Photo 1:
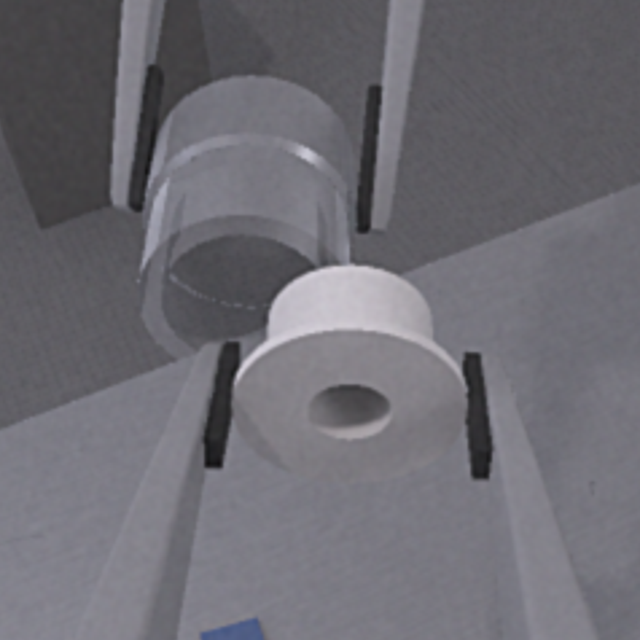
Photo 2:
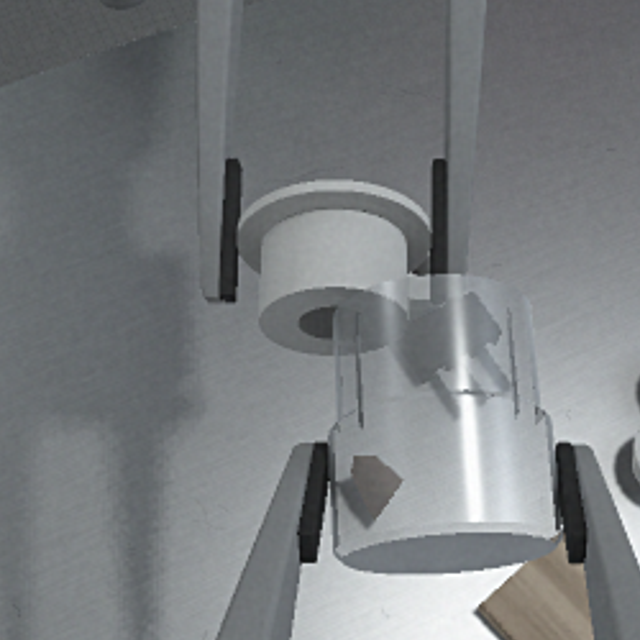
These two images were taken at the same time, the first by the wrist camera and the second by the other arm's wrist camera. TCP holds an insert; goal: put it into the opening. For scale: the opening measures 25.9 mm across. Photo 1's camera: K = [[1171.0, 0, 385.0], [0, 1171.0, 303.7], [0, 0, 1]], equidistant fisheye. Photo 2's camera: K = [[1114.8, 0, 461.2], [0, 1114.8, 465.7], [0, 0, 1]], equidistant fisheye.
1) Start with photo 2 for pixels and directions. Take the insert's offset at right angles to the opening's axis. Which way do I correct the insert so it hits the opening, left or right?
right

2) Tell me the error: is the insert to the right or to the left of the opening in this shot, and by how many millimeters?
To the left, 16.5 millimeters

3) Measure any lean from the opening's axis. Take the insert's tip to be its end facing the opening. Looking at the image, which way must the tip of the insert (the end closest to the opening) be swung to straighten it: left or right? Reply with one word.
right

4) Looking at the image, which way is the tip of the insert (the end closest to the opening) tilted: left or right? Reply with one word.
left

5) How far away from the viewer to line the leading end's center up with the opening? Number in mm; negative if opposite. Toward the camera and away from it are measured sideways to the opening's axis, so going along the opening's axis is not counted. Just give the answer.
-3.3

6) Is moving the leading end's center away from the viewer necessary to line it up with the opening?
no

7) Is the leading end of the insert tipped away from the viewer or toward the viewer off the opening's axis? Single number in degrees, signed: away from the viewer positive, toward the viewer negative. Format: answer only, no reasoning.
-4

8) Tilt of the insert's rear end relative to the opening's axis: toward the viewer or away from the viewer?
away
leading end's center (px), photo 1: [350, 325]
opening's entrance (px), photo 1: [244, 302]
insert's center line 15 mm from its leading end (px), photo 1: [349, 398]
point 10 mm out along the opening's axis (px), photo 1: [241, 345]
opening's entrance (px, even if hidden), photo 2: [432, 316]
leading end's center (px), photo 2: [334, 323]
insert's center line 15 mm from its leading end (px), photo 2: [334, 247]
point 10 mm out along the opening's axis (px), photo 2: [428, 262]
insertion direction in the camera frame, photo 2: [0.07, 0.96, -0.26]
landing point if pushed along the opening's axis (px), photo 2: [334, 329]
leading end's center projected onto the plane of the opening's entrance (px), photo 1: [349, 321]

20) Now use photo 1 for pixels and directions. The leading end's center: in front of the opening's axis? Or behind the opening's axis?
behind

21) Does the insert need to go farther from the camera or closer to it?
Closer to the camera, by 3.6 mm.

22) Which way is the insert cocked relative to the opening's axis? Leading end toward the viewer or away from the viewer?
toward

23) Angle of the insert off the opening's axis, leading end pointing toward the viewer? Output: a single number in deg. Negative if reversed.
4
